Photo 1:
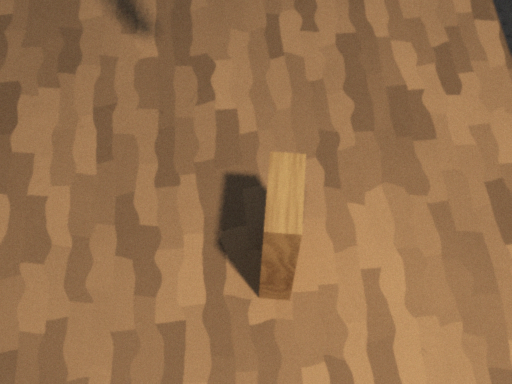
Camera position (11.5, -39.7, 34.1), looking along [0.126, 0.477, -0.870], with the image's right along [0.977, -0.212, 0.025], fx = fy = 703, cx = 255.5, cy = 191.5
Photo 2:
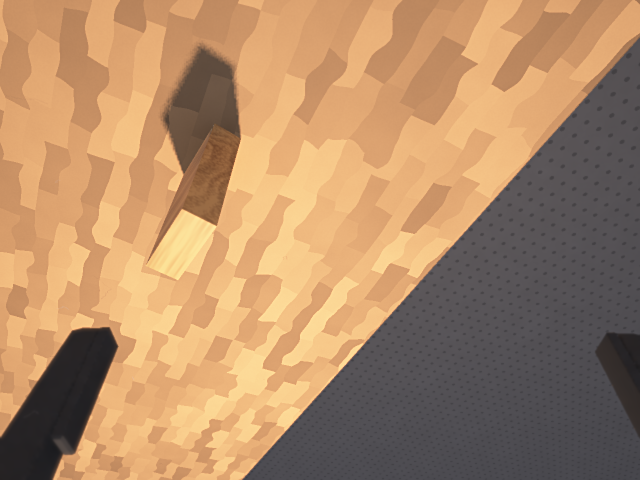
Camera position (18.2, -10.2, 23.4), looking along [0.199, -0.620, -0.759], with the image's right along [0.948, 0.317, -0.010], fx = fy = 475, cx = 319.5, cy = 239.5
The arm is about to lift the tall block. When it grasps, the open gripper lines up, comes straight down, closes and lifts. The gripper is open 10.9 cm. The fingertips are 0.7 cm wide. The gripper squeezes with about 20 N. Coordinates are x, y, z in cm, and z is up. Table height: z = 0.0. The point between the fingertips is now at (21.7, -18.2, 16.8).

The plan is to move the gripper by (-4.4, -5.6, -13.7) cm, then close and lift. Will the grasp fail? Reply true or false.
true

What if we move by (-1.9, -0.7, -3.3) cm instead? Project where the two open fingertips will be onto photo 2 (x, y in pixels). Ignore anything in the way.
(83, 240) and (473, 244)

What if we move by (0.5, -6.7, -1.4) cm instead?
(134, 424) and (457, 428)

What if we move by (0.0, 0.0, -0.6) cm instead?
(124, 314) and (587, 318)
